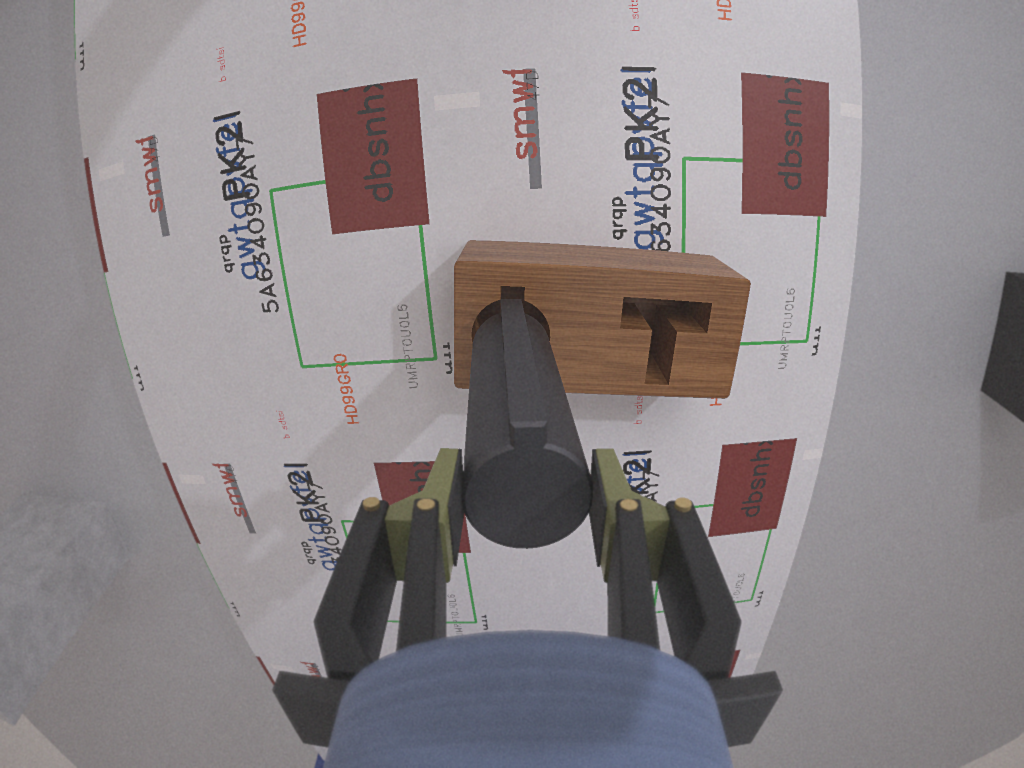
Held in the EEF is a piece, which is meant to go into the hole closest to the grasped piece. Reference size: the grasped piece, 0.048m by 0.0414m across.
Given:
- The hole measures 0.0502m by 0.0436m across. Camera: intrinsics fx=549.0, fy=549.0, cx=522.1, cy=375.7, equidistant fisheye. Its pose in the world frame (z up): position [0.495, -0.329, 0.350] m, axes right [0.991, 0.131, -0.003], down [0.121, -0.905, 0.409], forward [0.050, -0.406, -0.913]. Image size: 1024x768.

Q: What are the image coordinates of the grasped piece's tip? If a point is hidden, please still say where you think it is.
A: (511, 347)

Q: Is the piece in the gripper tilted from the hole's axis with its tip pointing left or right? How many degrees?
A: 3° left

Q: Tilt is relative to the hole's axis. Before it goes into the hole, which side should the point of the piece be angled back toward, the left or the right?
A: It should be angled back toward the right.

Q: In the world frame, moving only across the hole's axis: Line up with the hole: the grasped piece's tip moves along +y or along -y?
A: +y

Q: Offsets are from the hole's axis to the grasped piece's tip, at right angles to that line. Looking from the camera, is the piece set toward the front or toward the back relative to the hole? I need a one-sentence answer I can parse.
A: It is set toward the back.

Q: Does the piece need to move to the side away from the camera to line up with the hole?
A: No

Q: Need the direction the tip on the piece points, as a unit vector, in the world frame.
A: [-0.06, -0.03, -1.00]

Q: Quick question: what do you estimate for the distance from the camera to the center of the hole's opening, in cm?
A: 30.3 cm

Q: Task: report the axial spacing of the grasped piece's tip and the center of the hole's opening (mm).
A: 10.9

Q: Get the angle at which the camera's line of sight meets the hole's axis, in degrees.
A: 20

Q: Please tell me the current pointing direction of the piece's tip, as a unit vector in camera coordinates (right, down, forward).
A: [-0.06, -0.39, 0.92]

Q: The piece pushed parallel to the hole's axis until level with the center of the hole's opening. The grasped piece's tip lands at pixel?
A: (511, 340)

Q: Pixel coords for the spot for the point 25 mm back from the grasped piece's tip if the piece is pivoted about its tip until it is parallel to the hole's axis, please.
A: (509, 366)

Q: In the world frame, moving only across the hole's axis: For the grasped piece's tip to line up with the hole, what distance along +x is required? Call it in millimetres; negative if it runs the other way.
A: -0.7

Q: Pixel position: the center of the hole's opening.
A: (510, 336)

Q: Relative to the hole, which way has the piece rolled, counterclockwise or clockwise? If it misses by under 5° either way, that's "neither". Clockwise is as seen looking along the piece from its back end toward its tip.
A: neither

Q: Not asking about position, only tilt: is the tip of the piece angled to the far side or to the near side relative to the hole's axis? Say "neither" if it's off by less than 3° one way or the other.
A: neither
